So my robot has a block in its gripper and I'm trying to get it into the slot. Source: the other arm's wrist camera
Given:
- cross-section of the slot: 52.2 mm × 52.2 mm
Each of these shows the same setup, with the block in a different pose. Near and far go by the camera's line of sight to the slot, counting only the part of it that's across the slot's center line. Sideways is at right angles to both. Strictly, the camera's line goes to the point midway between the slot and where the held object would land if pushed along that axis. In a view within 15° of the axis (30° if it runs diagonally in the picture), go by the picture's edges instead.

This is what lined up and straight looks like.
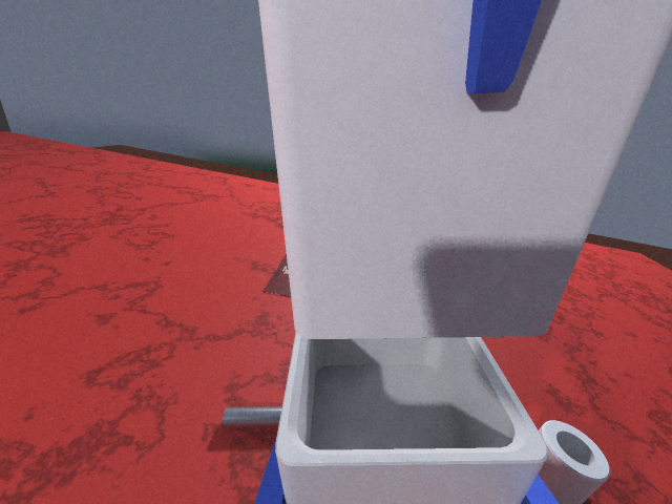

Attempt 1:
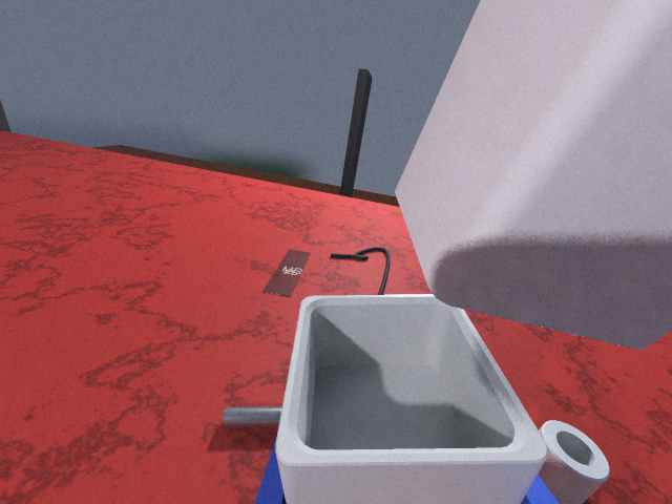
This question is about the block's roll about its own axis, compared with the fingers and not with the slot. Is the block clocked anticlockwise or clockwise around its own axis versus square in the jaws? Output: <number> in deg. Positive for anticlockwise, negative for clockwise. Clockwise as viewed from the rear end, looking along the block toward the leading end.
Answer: 17
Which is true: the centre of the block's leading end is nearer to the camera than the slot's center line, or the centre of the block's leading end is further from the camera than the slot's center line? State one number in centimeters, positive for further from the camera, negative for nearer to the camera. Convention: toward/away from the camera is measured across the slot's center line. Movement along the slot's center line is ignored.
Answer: 1.02
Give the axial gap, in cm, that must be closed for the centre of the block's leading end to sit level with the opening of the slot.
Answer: 3.30 cm

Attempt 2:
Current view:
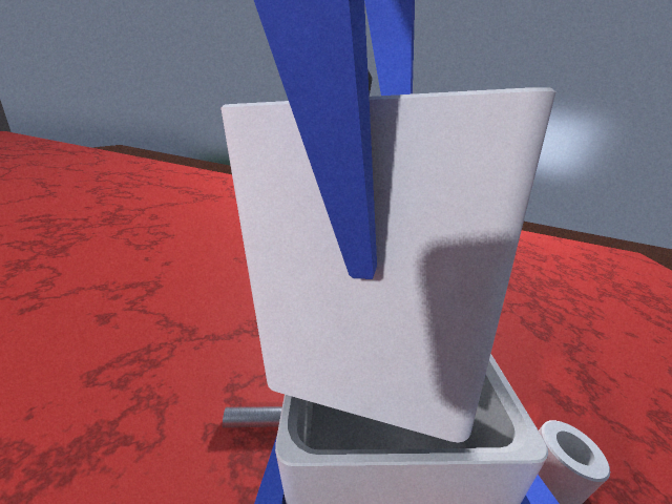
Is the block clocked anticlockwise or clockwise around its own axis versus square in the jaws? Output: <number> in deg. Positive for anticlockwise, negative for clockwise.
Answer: 0
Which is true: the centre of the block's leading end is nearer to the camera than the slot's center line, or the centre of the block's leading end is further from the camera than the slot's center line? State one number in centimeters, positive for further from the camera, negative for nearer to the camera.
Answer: -0.11
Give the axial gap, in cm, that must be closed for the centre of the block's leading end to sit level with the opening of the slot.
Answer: 0.40 cm

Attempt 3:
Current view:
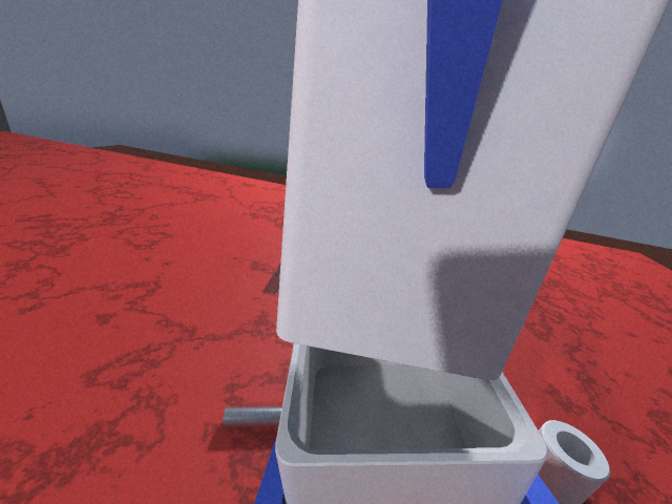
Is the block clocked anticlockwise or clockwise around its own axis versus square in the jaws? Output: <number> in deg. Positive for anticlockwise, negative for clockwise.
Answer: 2
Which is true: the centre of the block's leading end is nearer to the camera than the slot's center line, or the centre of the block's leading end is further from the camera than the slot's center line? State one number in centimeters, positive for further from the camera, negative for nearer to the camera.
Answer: 0.15
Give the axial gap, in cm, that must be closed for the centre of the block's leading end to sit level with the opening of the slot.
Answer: 1.75 cm

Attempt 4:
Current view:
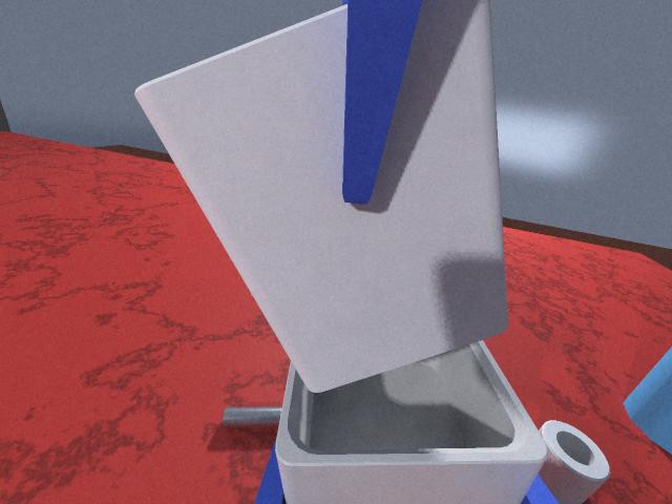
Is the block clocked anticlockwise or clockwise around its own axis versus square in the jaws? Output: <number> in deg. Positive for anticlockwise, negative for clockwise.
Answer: 6
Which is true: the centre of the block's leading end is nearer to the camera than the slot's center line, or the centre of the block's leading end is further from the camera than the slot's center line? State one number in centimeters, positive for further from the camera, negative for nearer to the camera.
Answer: 0.45
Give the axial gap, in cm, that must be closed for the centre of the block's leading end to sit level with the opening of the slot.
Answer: 1.60 cm

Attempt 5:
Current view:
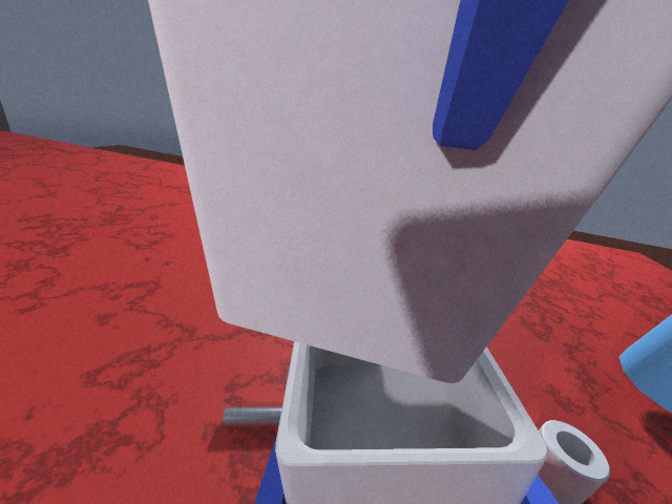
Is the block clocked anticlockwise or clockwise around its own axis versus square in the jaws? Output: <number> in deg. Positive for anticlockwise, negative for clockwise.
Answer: -13
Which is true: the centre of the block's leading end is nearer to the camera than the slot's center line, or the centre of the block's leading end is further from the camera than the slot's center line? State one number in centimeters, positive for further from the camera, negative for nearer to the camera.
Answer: -0.39
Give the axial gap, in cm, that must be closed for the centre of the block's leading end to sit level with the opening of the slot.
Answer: 3.08 cm

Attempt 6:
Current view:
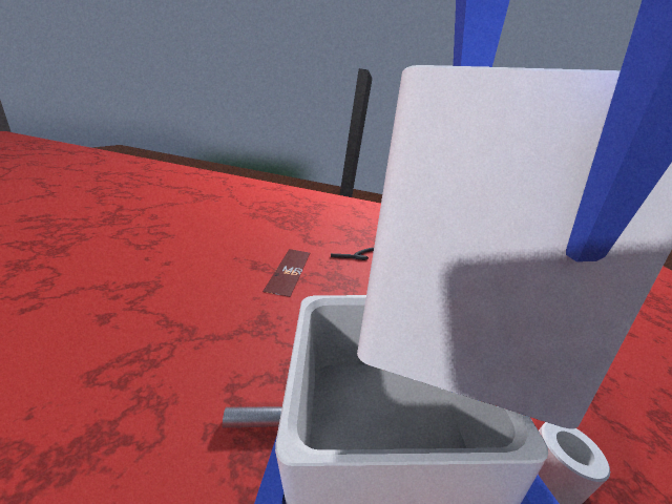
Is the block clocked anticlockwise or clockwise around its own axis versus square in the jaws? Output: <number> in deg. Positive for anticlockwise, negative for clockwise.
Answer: -20
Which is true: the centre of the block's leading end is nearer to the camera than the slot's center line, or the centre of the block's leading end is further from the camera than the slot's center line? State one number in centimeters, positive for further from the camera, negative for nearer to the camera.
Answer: 0.73
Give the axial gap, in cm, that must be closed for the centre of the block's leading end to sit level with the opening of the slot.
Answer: 0.57 cm

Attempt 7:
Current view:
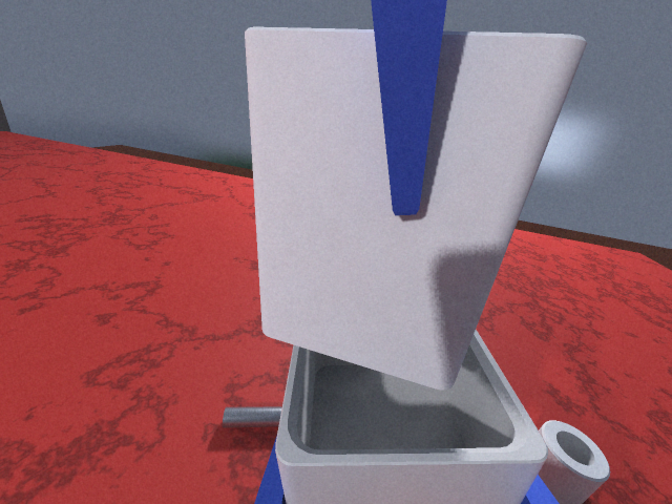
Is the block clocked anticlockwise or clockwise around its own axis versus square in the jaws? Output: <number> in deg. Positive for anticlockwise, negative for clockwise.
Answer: -10
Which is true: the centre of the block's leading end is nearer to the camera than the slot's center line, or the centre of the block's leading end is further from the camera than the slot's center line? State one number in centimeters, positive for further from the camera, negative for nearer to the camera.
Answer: 0.62
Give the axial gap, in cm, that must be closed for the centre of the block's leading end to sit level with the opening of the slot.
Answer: 1.28 cm
